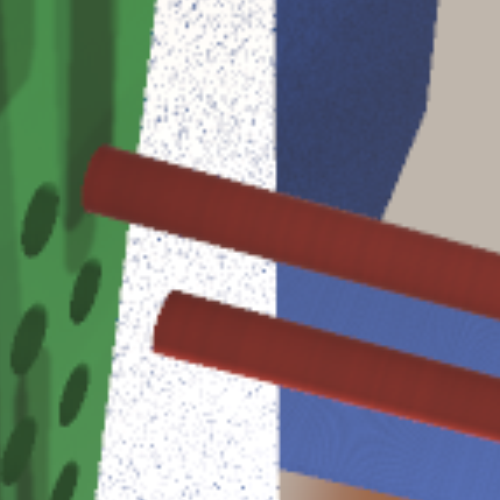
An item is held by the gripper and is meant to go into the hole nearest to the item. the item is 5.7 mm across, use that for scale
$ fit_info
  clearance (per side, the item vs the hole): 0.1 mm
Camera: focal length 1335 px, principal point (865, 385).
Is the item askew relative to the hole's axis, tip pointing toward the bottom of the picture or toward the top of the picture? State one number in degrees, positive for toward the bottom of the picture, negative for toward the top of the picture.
-1
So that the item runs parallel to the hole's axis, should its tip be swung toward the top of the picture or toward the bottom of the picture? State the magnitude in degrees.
1 degree down
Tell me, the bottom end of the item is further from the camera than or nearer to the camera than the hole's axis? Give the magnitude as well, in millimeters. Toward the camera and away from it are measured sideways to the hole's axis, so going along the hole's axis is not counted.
1 mm nearer
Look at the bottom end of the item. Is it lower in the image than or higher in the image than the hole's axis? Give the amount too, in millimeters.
1 mm lower
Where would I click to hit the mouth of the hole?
(85, 290)
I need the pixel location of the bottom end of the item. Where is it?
(164, 321)
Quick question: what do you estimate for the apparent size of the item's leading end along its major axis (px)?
67
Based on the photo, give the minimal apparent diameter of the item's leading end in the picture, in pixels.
17
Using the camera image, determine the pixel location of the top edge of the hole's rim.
(95, 256)
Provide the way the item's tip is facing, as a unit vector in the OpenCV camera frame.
[-0.93, -0.27, -0.25]
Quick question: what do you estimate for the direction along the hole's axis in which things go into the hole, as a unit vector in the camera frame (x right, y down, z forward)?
[-0.94, -0.25, -0.22]
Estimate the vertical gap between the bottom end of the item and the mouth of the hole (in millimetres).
7
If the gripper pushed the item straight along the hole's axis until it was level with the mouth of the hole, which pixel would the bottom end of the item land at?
(79, 300)
